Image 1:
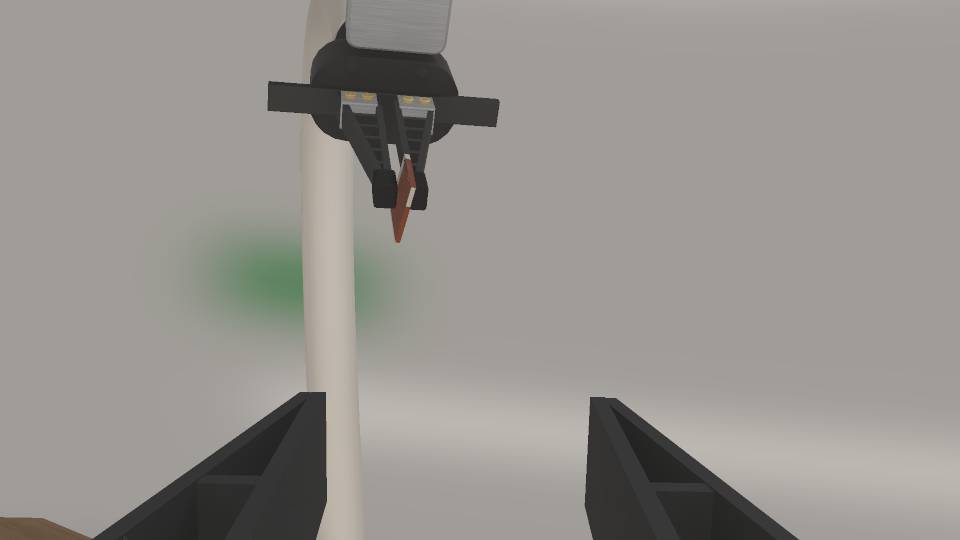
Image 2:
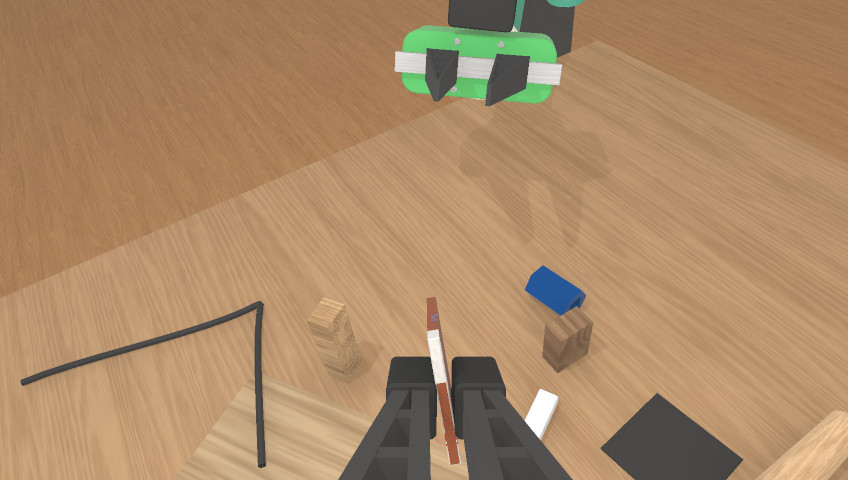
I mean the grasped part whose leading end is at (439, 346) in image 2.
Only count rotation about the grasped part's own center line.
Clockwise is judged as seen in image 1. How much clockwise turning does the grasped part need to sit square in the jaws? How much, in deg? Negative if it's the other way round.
-10
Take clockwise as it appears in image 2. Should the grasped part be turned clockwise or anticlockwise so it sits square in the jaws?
Clockwise
